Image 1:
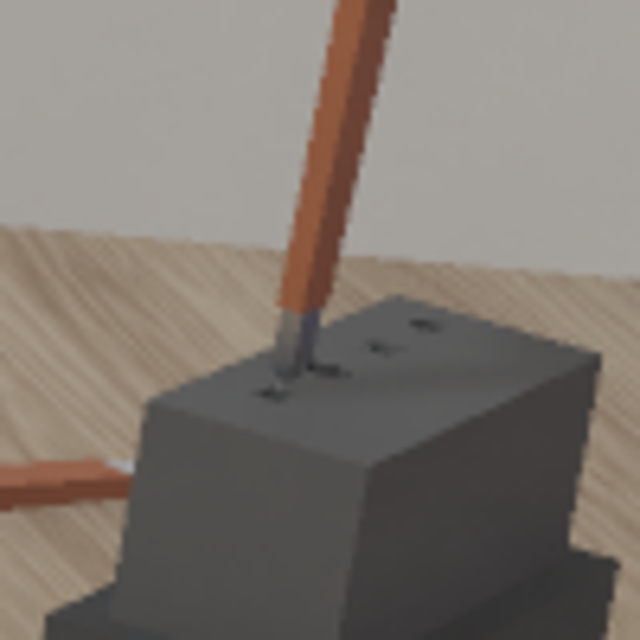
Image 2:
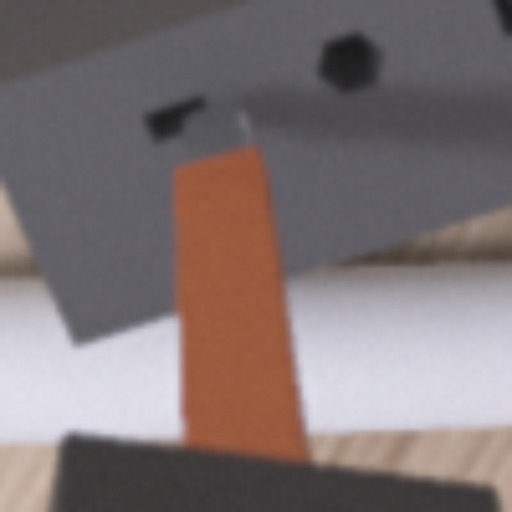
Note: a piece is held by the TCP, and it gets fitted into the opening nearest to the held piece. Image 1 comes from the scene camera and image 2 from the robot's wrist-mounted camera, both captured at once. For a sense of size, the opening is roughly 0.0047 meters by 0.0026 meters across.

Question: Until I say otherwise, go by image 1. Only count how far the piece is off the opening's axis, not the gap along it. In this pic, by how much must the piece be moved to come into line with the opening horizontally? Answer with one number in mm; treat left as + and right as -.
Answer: +1 mm
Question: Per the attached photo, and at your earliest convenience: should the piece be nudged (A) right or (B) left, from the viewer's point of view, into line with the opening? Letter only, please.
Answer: B
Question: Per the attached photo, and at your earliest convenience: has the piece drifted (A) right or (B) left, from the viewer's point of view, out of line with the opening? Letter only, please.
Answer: A
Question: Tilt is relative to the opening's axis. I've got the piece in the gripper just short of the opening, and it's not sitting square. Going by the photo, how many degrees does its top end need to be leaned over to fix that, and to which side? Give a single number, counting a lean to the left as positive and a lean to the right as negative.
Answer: 2°
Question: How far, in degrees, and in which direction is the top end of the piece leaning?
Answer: 2° to the right
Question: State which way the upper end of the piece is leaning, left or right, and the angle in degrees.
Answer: Right, 2 degrees
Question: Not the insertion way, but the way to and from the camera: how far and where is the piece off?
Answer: 3 mm too far from the camera
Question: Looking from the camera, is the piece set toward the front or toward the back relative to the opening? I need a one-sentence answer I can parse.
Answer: It is set toward the back.
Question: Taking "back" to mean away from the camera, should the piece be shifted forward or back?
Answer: forward
